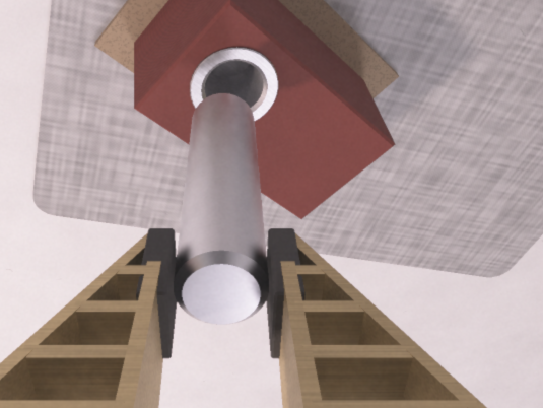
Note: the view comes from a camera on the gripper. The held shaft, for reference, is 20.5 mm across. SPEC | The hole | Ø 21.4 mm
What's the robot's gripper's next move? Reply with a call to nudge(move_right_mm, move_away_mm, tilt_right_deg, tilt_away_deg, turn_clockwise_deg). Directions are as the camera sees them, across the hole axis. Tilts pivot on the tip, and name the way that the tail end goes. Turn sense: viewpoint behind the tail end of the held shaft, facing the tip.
nudge(5.8, 3.3, 4, 11, 0)
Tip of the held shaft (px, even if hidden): [223, 121]
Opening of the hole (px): [234, 89]
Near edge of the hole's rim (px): [229, 63]
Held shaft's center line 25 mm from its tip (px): [222, 155]
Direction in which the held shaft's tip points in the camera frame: [0.00, -0.59, 0.81]
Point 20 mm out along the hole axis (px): [241, 121]
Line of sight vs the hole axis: 31.9 degrees
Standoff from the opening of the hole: 22.2 mm
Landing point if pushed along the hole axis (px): [217, 85]
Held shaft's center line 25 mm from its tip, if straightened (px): [231, 168]
